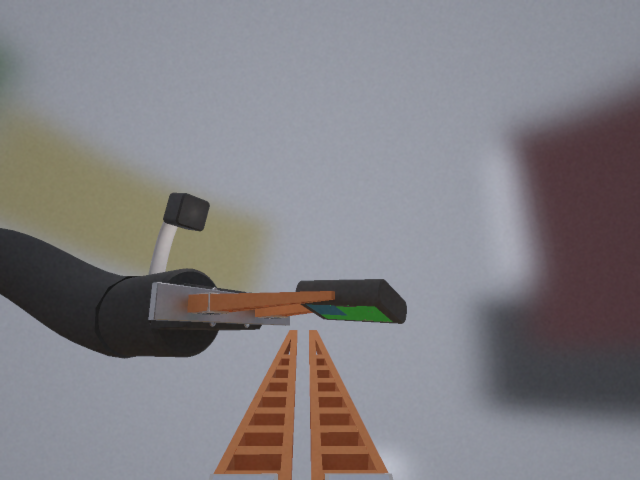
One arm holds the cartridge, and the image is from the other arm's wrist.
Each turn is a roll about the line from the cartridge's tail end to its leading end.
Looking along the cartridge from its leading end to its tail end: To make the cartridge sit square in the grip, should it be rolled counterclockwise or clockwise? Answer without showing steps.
counterclockwise
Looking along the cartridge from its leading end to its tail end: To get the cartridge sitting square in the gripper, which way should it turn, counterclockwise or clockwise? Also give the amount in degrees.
17° counterclockwise
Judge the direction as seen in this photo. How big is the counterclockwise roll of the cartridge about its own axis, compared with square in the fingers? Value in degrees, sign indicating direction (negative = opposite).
-17
